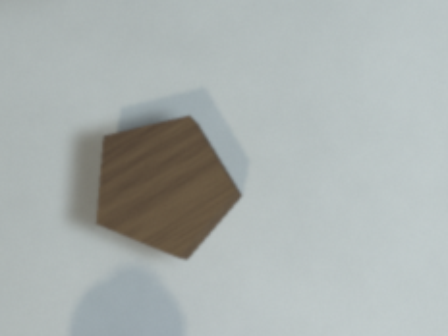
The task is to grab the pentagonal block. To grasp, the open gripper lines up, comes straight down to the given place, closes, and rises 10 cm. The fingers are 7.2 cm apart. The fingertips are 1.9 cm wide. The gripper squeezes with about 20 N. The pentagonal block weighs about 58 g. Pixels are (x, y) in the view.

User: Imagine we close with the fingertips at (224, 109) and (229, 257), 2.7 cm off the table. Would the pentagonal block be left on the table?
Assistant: Yes
